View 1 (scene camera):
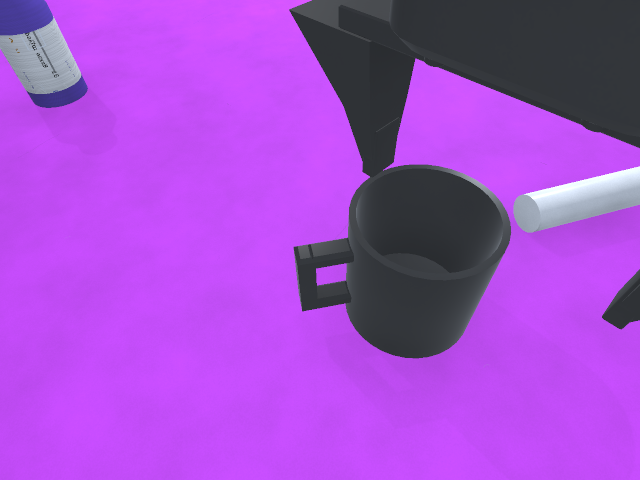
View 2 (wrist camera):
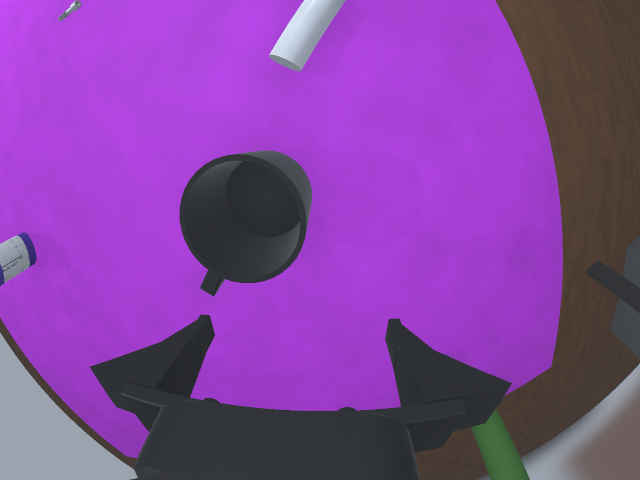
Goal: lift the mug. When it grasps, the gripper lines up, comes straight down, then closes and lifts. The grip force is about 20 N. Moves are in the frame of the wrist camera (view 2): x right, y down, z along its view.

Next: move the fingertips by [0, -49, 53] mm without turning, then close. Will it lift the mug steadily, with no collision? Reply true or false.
true

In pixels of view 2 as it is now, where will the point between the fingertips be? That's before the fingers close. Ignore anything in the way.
[304, 224]

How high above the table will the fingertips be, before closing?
56 mm

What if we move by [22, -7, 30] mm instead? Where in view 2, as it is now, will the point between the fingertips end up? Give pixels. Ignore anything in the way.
[342, 299]

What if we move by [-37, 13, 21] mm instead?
[233, 337]

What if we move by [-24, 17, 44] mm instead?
[265, 331]

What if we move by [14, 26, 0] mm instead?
[328, 380]

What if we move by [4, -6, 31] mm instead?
[309, 302]

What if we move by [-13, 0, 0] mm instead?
[268, 329]

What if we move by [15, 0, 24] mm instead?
[329, 315]
